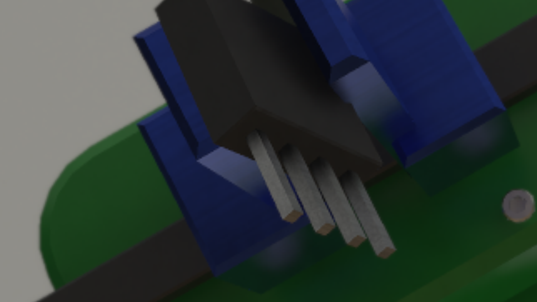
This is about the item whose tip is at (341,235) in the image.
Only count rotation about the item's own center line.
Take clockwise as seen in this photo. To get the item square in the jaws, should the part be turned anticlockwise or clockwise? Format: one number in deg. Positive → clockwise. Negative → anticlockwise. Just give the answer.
20
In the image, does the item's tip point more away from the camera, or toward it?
toward
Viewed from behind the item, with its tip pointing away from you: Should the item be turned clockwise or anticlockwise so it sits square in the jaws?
anticlockwise
